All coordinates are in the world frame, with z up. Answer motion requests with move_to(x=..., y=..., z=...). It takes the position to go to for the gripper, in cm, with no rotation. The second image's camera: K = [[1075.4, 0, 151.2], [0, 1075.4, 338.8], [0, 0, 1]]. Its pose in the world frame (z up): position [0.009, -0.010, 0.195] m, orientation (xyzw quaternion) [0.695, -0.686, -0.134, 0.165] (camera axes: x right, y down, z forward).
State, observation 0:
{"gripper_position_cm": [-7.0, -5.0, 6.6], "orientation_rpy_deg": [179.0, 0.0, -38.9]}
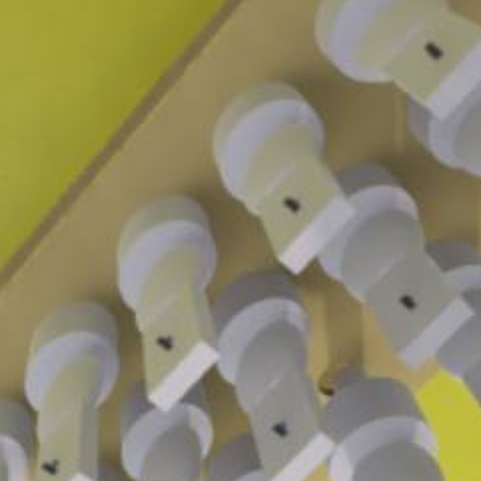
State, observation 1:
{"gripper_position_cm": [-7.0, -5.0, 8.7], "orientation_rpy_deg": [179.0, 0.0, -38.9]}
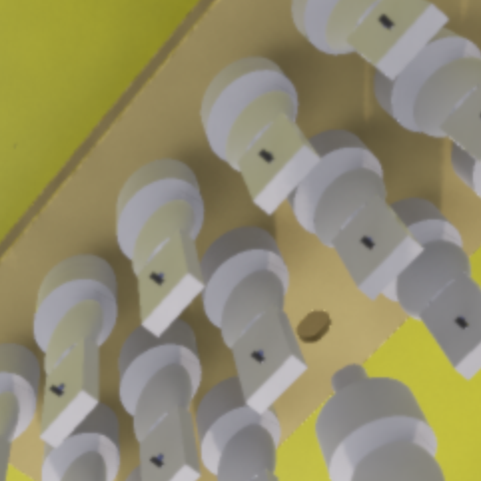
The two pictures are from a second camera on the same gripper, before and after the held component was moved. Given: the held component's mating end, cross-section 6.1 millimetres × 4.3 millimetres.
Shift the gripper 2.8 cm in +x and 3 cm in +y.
move_to(x=-4.2, y=-2.0, z=8.7)
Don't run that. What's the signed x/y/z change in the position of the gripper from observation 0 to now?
[0.0, 0.0, 2.1]
